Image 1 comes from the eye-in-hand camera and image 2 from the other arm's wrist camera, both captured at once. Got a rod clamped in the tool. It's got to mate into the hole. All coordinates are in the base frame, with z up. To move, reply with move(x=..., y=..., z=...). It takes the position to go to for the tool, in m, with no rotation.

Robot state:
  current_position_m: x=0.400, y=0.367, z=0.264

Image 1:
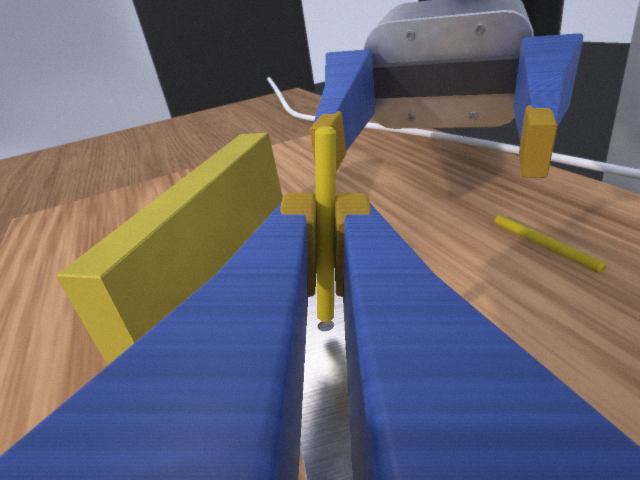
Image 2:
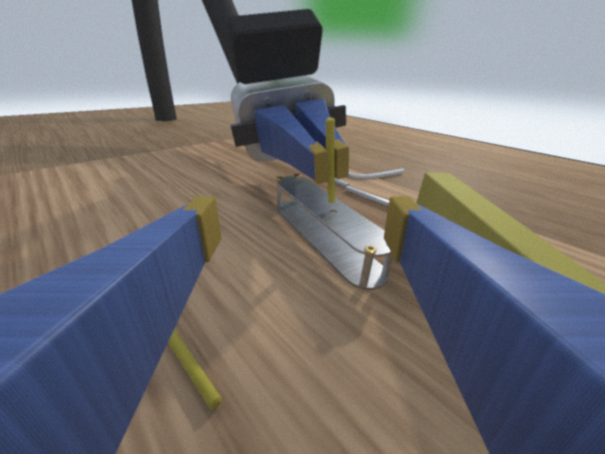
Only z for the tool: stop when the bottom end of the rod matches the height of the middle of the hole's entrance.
move(x=0.400, y=0.367, z=0.258)

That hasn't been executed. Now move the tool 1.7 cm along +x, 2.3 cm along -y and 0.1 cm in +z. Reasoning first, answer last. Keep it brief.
Now at x=0.400, y=0.367, z=0.264
Move by x=0.017, y=-0.023, z=0.001
x: 0.400 + 0.017 = 0.417
y: 0.367 - 0.023 = 0.344
z: 0.264 + 0.001 = 0.265
Answer: move(x=0.417, y=0.344, z=0.265)
